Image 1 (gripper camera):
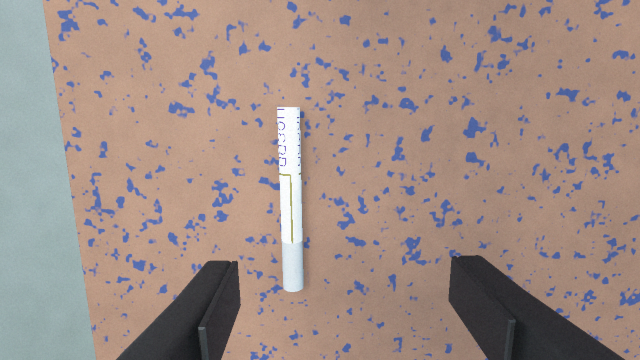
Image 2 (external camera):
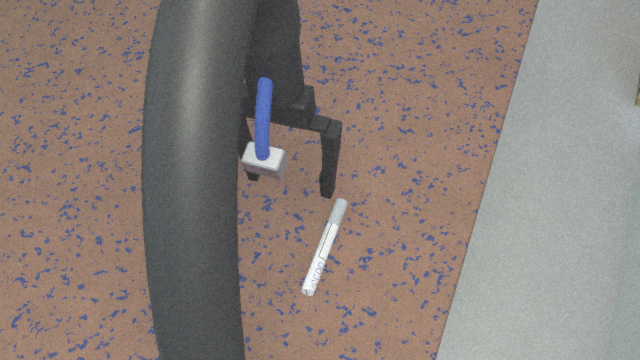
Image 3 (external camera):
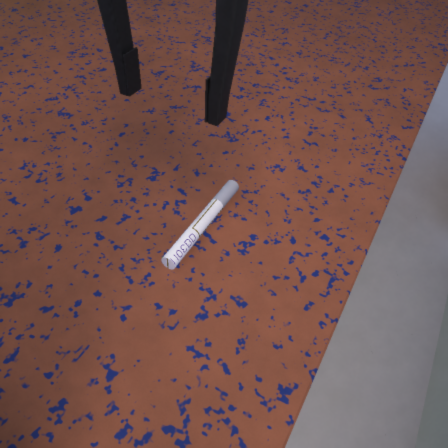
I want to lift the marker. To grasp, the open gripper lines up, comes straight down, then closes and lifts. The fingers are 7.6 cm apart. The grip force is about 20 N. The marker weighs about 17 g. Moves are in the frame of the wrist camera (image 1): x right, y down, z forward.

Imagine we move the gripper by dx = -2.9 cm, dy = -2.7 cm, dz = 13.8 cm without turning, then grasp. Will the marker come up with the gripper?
Yes.

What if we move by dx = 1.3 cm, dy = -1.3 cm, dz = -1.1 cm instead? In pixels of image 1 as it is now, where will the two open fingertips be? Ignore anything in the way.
[272, 253] and [503, 248]

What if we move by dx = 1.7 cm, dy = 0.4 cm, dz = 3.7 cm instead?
[293, 267] and [455, 263]

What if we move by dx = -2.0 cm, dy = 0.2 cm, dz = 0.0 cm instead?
[184, 287] and [394, 282]
